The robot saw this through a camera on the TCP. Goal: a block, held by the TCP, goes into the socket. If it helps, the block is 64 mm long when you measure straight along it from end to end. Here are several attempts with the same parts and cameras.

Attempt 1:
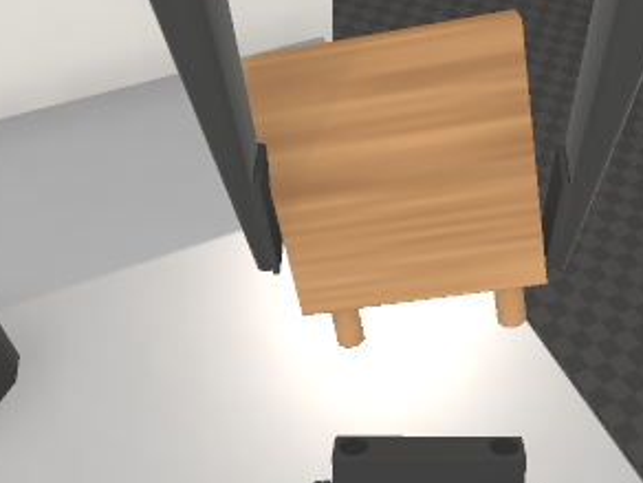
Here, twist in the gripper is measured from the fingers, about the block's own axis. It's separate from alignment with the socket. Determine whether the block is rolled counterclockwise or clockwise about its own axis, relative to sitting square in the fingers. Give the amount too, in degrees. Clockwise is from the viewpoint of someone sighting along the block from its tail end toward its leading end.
Clockwise, 3°

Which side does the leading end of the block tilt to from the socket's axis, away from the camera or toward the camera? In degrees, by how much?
Away, 1°

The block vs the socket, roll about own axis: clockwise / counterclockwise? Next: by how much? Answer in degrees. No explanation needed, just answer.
Clockwise, 3°

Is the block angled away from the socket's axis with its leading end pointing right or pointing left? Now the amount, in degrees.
Right, 9°

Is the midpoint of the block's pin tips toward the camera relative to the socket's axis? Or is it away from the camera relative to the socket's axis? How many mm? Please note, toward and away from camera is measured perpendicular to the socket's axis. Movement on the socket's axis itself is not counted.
0.0 mm

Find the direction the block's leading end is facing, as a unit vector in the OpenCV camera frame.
[0.17, 0.88, 0.45]

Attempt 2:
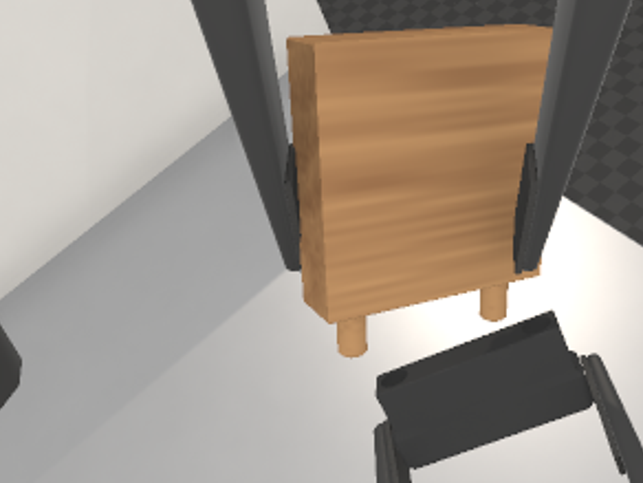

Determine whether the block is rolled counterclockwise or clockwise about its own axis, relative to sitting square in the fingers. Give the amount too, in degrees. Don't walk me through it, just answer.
Counterclockwise, 30°

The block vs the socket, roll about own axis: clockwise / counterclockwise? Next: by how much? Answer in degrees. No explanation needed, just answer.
Counterclockwise, 30°

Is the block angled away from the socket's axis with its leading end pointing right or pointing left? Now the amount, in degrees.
Left, 23°

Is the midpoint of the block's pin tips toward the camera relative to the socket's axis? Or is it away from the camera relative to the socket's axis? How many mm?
Toward, 7.1 mm

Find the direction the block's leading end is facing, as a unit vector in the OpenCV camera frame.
[0.00, 0.89, 0.45]

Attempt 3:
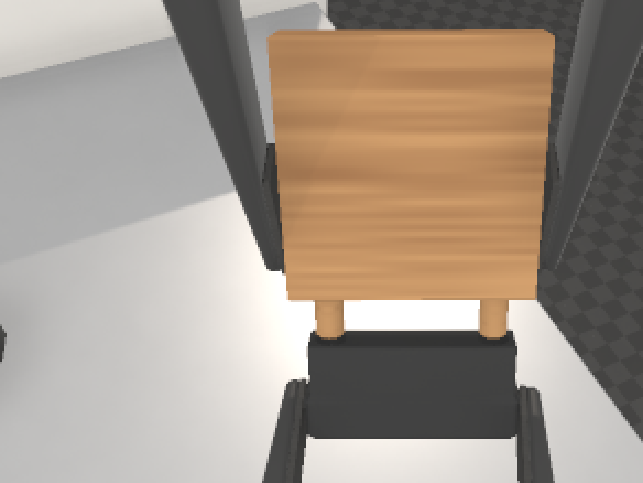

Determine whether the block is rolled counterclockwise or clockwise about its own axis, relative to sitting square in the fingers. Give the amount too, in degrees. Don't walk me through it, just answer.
0°

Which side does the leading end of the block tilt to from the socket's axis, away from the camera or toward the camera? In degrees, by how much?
0°

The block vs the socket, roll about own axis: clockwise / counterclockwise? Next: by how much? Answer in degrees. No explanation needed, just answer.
0°

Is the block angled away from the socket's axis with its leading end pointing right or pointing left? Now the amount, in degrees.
0°

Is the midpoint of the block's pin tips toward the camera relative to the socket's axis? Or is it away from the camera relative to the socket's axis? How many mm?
Away, 0.3 mm

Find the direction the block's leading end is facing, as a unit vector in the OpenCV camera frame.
[0.00, 0.89, 0.45]

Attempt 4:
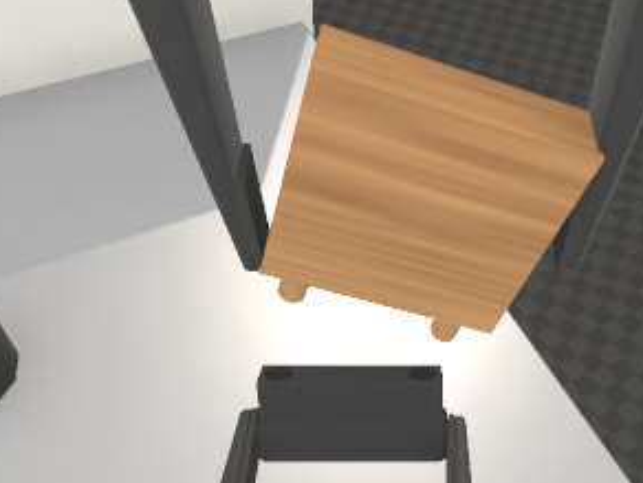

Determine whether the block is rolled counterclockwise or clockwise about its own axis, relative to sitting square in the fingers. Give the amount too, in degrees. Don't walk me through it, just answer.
Clockwise, 4°

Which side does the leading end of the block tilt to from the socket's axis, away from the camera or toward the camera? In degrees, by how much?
Away, 27°

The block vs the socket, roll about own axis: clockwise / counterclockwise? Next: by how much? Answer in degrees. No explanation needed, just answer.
0°

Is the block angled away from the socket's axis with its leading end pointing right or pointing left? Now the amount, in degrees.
Left, 16°

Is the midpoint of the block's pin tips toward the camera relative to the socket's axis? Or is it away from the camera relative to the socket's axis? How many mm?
Toward, 8.4 mm

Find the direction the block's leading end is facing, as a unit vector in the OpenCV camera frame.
[-0.30, 0.58, 0.76]

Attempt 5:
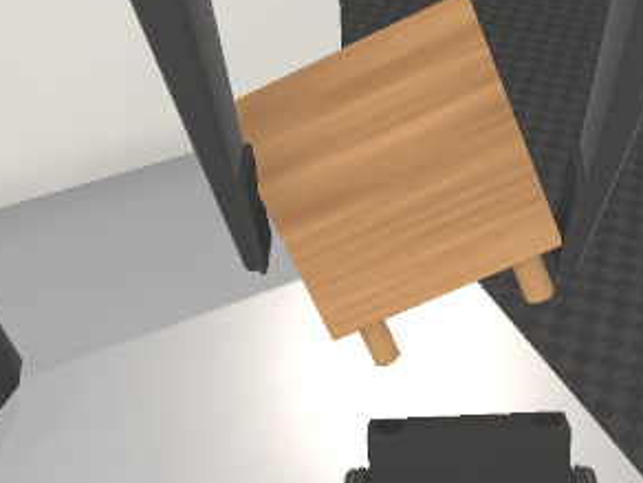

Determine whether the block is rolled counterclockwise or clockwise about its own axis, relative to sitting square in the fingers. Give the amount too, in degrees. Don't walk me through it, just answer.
0°

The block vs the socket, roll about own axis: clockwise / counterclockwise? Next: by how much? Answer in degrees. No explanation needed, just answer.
0°

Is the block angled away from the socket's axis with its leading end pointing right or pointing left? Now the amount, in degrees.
Right, 21°

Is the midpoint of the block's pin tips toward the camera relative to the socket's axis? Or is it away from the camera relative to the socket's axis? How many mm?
Toward, 0.4 mm

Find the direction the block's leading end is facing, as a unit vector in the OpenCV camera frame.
[0.40, 0.86, 0.30]

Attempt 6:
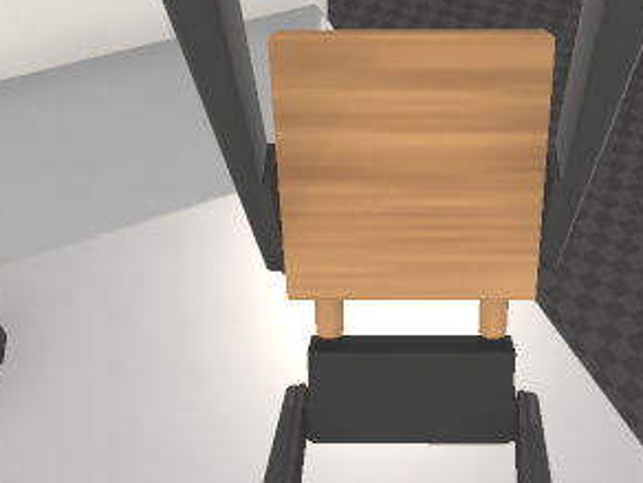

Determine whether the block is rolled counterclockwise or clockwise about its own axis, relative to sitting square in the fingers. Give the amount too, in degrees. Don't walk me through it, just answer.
0°

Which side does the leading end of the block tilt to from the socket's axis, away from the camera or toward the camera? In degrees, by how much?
0°

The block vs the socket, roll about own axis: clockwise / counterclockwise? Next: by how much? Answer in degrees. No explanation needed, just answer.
0°

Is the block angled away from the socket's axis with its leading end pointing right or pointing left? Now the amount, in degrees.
0°

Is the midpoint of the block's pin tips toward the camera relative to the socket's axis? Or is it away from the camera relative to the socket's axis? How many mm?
0.0 mm

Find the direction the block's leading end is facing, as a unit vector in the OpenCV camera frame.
[0.00, 0.89, 0.45]
